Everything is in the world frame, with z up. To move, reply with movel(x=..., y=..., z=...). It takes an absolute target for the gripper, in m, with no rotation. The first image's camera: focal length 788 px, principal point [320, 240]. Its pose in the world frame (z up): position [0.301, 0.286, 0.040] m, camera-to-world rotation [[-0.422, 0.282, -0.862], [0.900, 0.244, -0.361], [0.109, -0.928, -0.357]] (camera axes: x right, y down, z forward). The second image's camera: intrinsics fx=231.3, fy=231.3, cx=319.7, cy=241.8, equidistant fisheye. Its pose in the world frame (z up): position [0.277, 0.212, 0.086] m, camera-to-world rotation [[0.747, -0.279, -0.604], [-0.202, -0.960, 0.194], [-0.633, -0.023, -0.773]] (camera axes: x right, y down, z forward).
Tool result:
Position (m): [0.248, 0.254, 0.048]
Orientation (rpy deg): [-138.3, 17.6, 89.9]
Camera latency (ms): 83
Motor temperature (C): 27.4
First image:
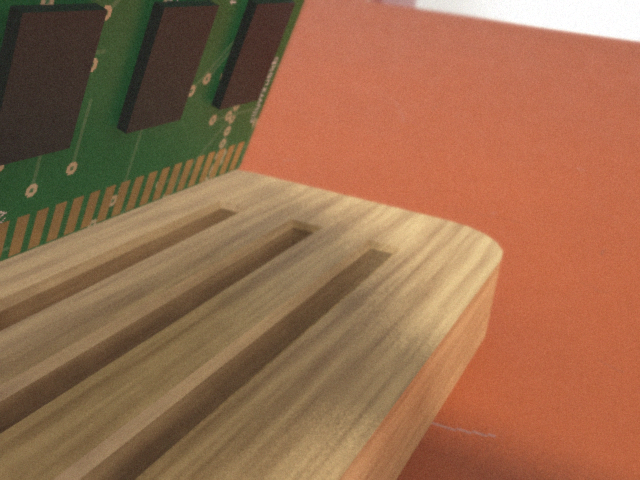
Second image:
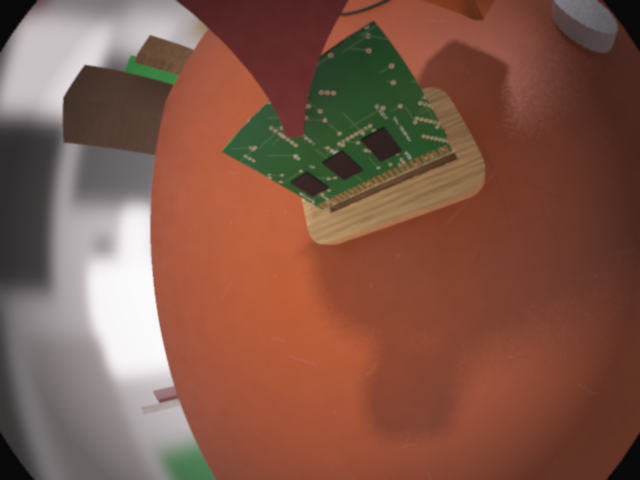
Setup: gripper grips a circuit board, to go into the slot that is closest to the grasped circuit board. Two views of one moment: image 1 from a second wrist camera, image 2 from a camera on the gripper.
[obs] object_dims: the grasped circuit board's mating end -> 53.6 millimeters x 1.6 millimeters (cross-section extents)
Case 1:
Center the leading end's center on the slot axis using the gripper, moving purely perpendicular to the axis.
movel(x=0.248, y=0.254, z=0.048)
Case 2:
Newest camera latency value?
83 ms
